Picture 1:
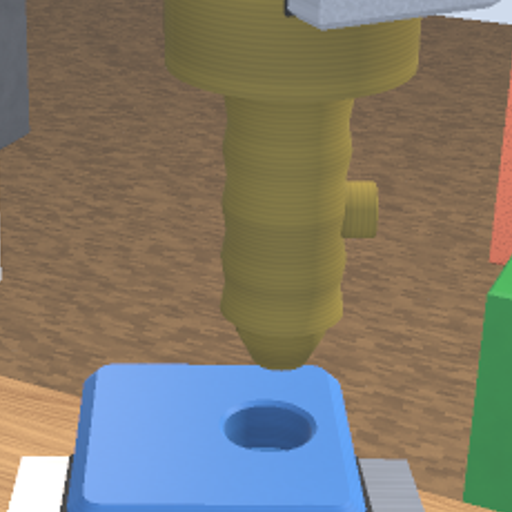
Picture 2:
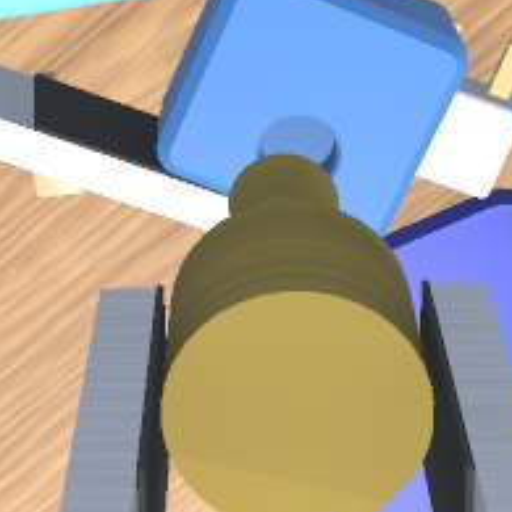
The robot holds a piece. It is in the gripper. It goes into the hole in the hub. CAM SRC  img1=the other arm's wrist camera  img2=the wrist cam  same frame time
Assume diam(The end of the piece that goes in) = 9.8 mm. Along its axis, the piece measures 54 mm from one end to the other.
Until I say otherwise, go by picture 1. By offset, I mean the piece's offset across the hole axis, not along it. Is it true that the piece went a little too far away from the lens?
No
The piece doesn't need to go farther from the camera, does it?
Yes, it does.
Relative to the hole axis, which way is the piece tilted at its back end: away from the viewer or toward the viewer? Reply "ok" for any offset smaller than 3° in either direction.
ok
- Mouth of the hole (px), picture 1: x=267, y=425
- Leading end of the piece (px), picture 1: x=279, y=357
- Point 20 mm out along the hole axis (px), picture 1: x=272, y=266
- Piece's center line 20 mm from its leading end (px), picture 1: x=285, y=189
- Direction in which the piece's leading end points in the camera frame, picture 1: [0.01, 0.91, 0.41]
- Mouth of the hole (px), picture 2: x=298, y=154
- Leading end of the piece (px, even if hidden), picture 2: x=282, y=184
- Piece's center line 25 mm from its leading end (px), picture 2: x=288, y=274
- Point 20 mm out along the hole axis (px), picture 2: x=306, y=218
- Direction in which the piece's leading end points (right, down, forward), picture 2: [0.02, -0.28, 0.96]
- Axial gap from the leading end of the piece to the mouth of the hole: 10.1 mm
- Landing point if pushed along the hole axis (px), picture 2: x=279, y=153
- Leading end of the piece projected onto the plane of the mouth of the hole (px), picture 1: x=276, y=436
